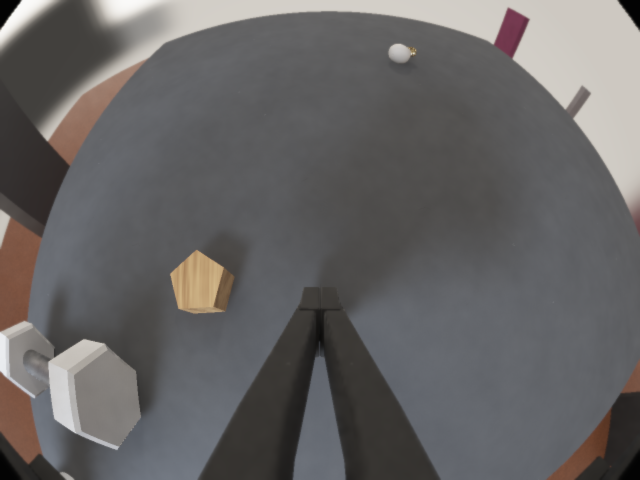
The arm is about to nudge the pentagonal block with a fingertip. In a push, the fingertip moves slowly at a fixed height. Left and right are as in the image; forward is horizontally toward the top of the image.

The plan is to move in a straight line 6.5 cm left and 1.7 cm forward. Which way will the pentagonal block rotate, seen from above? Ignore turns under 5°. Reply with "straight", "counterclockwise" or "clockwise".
counterclockwise
